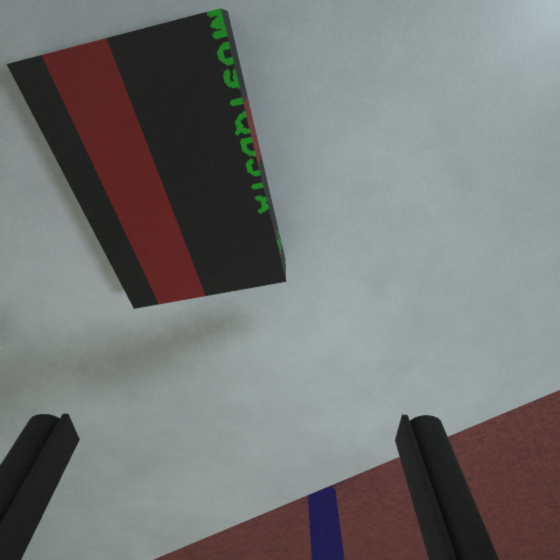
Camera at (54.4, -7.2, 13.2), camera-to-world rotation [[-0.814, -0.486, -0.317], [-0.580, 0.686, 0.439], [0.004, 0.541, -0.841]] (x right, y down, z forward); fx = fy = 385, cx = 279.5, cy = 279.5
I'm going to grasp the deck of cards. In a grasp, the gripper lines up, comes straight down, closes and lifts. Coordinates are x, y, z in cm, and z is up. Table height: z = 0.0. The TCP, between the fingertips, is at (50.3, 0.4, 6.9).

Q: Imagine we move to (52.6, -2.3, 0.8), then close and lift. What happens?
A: A finger hits the deck of cards on the way in.
